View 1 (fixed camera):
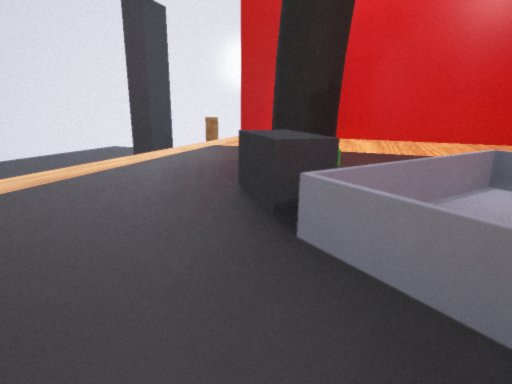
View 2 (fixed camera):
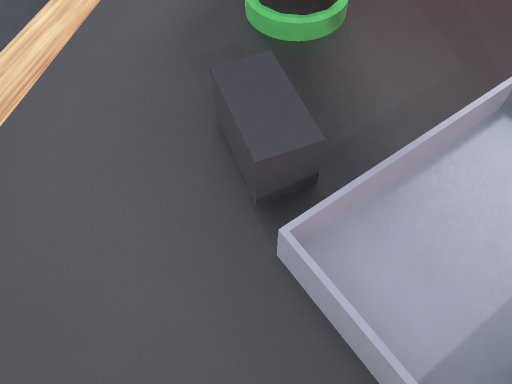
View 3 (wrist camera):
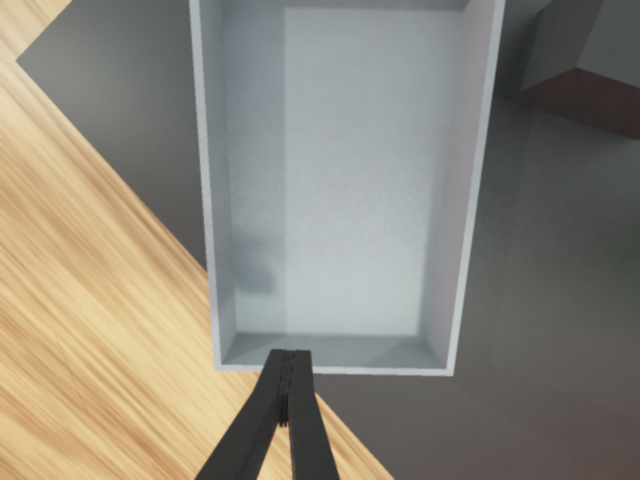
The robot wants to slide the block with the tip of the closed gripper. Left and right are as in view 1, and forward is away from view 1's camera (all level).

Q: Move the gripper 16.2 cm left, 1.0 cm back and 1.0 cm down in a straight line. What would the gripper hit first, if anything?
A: Nothing
